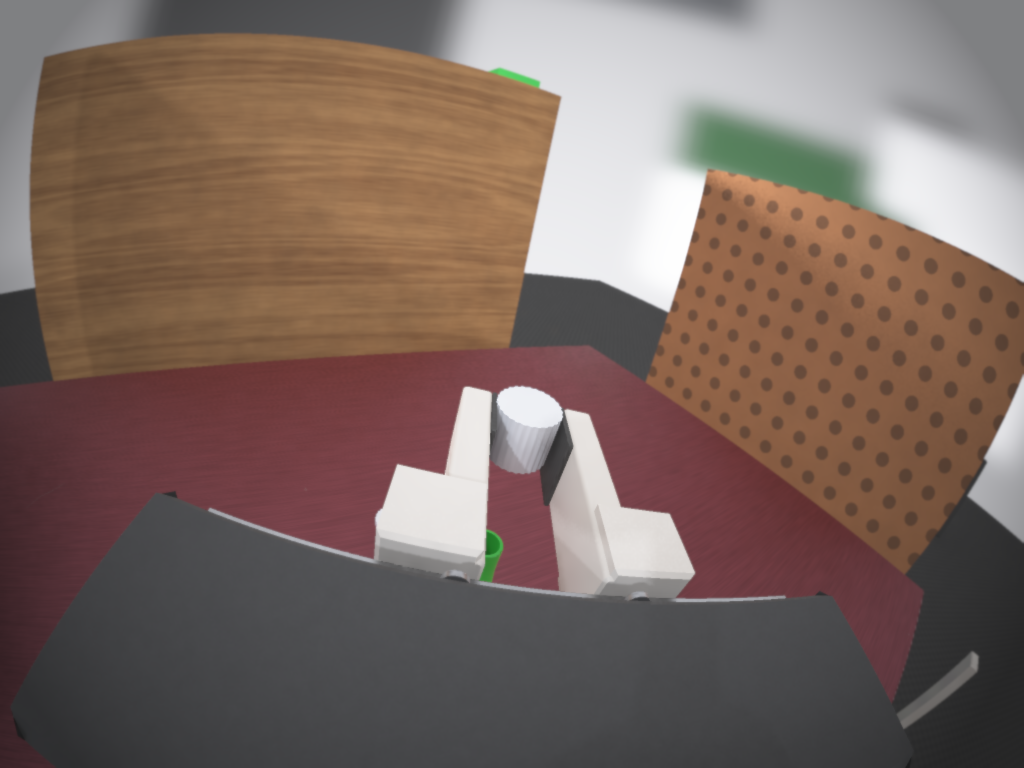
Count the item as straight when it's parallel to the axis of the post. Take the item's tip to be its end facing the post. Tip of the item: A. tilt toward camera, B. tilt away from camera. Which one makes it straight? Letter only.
A
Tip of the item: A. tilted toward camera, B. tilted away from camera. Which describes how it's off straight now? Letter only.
B
